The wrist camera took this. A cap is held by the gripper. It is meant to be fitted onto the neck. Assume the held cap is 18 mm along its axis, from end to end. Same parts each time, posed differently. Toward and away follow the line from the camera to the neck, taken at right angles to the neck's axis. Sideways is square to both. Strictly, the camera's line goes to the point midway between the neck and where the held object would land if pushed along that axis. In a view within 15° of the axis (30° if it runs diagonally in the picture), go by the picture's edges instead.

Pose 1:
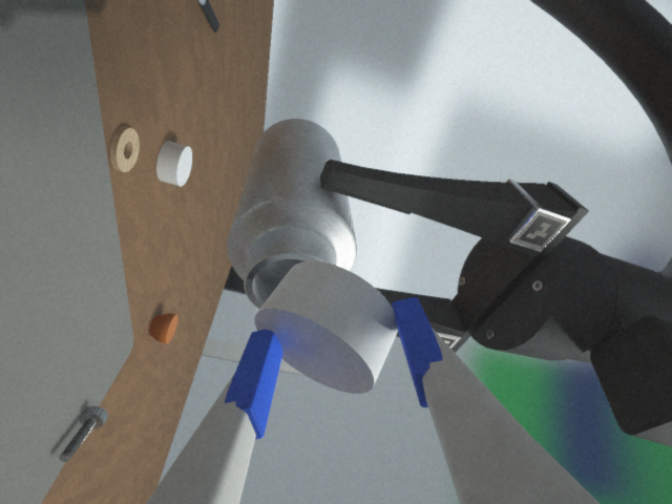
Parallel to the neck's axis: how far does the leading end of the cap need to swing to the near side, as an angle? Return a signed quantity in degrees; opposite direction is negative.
-11

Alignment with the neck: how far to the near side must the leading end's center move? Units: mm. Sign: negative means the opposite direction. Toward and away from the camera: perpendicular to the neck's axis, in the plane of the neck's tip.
-3.5

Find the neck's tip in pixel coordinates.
(291, 288)

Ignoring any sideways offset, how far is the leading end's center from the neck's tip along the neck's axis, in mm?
11.6 mm

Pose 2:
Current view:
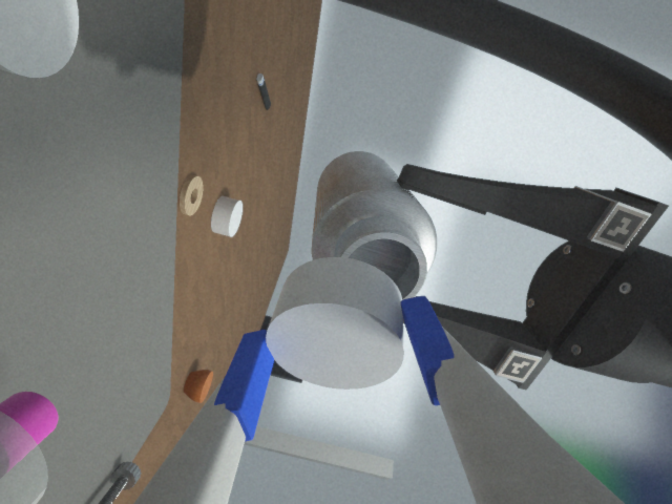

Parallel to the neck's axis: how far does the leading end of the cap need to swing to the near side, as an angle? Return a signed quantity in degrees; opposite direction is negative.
-11

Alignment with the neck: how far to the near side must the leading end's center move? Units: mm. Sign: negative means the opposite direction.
1.5

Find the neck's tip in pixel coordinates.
(381, 274)

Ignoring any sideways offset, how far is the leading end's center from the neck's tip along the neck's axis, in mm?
11.3 mm

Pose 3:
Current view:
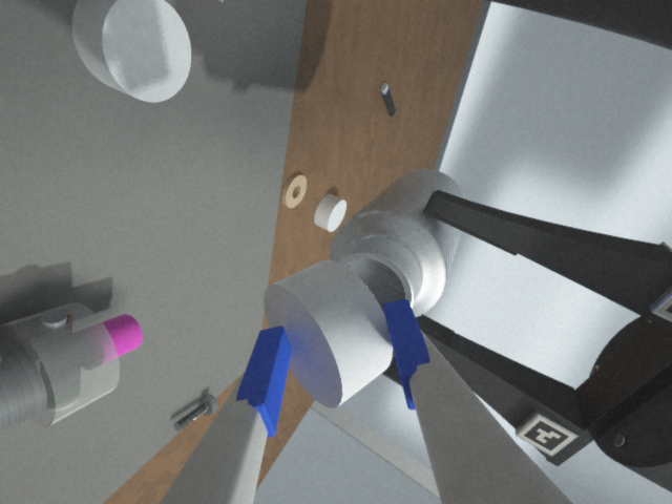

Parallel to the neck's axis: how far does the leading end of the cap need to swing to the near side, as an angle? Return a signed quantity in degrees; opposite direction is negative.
-18

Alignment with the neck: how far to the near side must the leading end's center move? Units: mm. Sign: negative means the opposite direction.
-1.9

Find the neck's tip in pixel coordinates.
(369, 291)

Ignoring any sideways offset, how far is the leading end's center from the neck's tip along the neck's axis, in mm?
20.4 mm

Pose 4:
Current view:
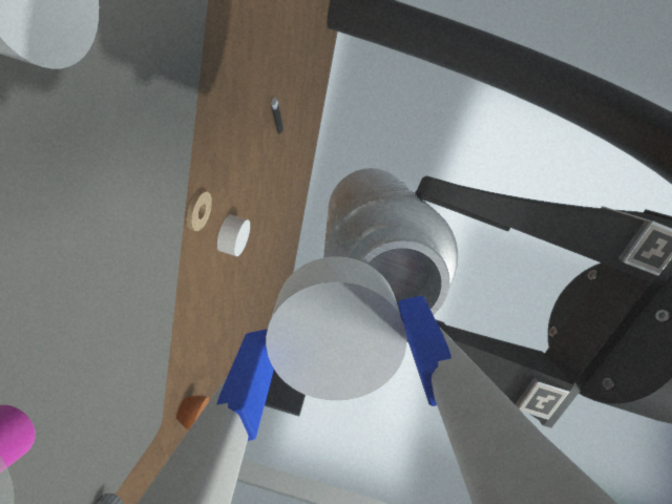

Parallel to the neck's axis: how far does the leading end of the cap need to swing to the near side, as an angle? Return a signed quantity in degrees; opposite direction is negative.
0

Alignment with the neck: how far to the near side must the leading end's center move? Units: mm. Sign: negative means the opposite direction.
4.5

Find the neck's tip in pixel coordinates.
(399, 287)

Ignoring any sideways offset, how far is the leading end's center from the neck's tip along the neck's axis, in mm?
0.4 mm

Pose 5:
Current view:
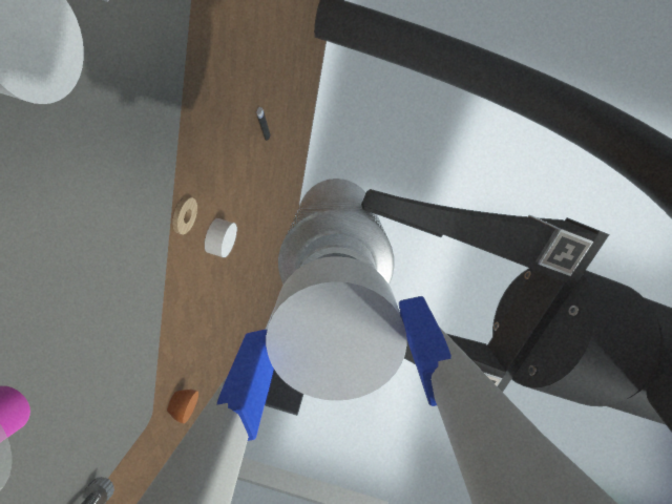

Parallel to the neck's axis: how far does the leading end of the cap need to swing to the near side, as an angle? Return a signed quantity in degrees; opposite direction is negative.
0

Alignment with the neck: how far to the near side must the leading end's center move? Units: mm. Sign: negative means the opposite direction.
0.0

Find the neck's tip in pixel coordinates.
(336, 285)

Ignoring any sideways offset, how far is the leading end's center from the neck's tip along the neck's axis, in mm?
18.9 mm

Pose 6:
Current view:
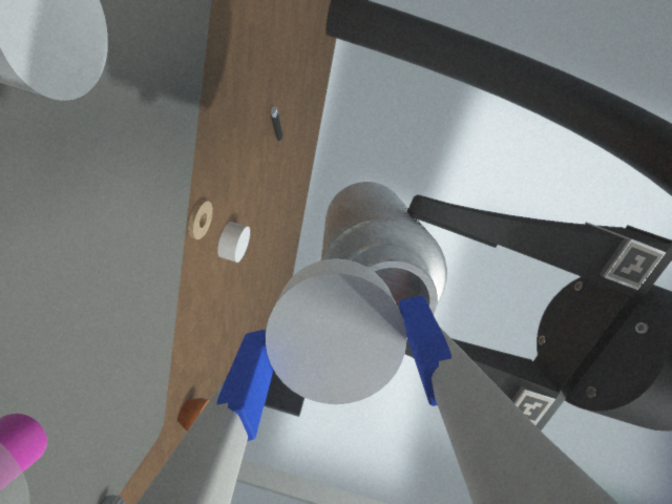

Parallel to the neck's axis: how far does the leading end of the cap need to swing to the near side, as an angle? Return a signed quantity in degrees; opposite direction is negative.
9

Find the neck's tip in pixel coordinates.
(390, 303)

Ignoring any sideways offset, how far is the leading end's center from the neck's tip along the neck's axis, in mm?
4.9 mm

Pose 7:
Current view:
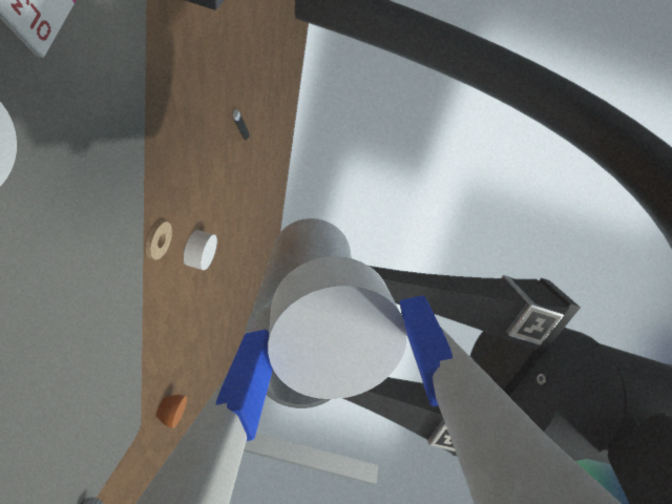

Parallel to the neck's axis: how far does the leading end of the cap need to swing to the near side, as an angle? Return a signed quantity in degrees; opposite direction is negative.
2

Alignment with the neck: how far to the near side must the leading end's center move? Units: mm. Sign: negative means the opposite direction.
-32.6

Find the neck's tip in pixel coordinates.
(300, 379)

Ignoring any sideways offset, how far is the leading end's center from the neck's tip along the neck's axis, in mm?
2.2 mm

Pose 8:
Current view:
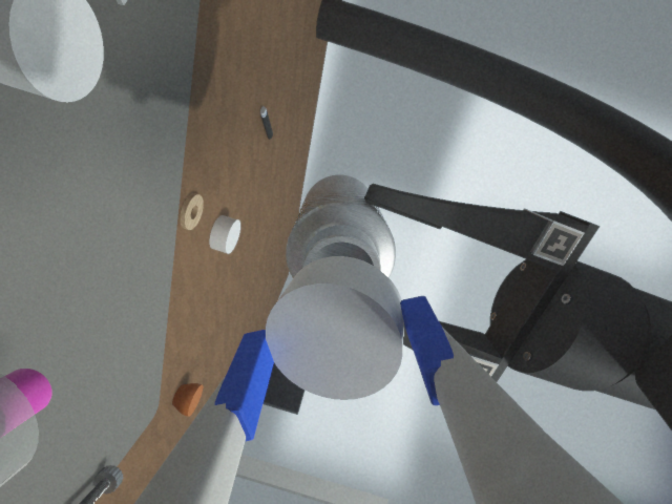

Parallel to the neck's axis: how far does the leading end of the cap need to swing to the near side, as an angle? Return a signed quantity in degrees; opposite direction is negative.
-2

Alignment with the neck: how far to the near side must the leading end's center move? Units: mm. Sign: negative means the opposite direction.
0.7

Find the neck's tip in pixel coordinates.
(341, 273)

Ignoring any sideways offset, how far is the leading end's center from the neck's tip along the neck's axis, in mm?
28.2 mm
